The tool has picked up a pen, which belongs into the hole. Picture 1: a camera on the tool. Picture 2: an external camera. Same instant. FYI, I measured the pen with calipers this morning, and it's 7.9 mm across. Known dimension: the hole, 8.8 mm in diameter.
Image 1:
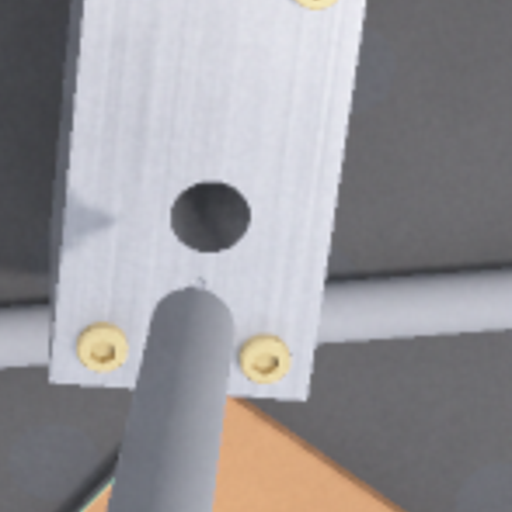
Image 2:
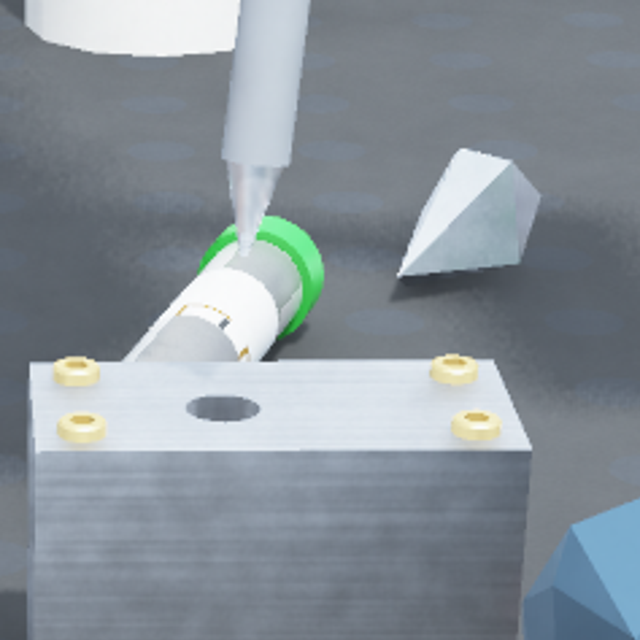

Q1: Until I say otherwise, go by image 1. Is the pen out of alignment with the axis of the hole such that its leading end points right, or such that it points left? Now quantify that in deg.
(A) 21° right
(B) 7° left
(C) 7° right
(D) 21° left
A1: C
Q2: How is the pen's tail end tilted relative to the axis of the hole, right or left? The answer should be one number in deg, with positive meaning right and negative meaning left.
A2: -7
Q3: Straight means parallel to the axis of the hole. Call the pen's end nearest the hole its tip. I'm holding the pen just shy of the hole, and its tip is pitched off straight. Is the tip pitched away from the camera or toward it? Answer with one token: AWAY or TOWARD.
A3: AWAY
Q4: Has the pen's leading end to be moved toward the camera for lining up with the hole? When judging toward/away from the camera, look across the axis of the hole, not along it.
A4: No
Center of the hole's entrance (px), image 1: (210,217)
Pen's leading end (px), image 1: (200,280)
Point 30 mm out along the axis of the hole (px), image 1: (235,366)
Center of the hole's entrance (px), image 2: (222,408)
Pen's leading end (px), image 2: (243,256)
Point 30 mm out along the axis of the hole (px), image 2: (231,160)
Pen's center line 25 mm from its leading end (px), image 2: (270,38)
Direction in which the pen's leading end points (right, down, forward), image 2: [-0.09, 0.96, 0.28]
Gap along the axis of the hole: 17.8 mm
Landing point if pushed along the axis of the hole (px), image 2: (238,400)
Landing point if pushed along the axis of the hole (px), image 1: (188,199)
